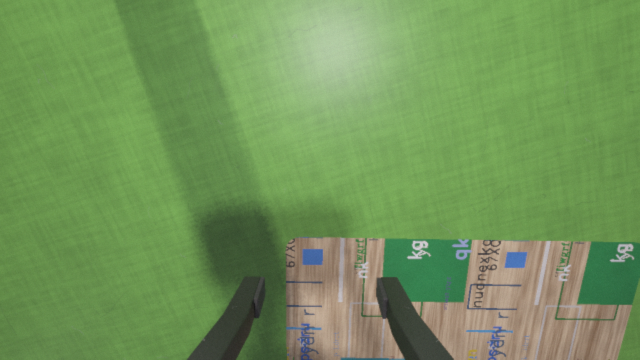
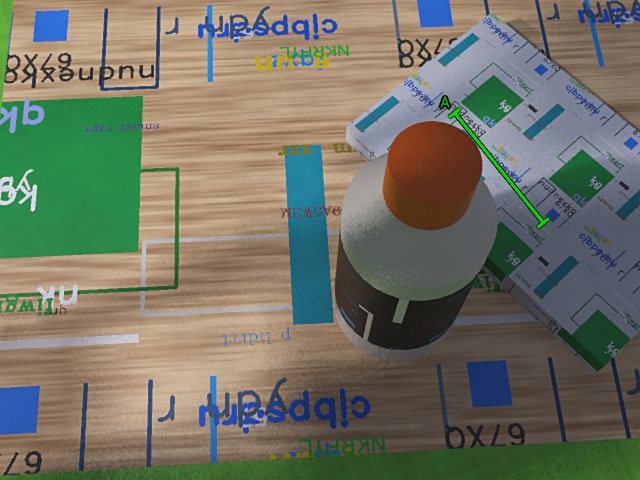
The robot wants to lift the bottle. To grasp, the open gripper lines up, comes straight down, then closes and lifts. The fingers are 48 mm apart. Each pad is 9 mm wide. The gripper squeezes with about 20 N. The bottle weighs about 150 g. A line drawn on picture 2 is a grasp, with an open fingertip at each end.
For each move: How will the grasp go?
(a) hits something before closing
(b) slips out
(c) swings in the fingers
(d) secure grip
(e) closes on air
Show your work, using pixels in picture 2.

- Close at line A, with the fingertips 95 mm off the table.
Open fingertips: [454, 112] and [543, 222]
Way in: clear.
Between the pads: nothing. They close 6 mm to the side of it.
Answer: e
